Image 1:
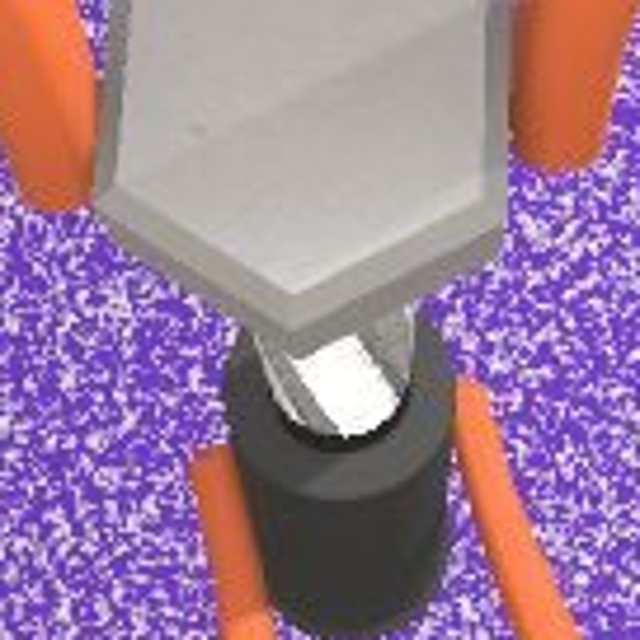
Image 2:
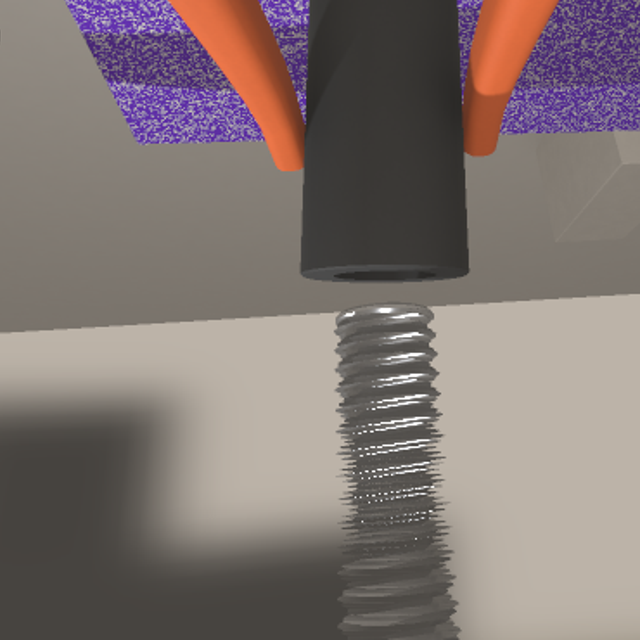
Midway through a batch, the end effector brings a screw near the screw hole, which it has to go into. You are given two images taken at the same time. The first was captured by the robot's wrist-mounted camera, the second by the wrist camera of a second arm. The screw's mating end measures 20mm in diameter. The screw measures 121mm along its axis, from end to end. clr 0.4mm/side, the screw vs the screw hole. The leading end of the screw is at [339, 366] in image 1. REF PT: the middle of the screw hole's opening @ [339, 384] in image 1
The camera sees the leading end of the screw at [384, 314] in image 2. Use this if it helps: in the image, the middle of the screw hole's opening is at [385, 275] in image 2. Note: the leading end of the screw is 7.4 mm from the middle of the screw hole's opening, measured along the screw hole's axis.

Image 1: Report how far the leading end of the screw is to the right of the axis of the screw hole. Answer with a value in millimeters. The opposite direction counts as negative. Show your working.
Tip at [339, 366], screw hole at [339, 384]
Gap along the axis ≈ 7.4 mm
Pushed straight in, it lands at [341, 385]
Its miss has a component of 1.6 px to the right
Scale that way ≈ 6.99 px/mm
Offset = 1.6 / 6.99 = 0.2 mm
So: 0.2
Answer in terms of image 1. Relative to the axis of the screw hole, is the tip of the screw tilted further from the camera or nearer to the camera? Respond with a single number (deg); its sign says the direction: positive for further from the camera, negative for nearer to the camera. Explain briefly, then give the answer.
If it were straight, the screw would be seen about 21° from end-on
It's seen about 10° from end-on
Its tail end leans 21 - 10 = 11° nearer to the camera, so its tip points further from the camera
So: 11
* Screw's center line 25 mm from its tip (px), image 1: [335, 332]
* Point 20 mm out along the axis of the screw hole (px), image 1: [335, 331]
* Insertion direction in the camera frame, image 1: [0.03, 0.51, 0.86]
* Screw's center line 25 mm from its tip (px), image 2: [391, 455]
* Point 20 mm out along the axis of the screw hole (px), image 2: [385, 382]
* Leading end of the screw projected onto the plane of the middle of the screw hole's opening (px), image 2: [384, 275]
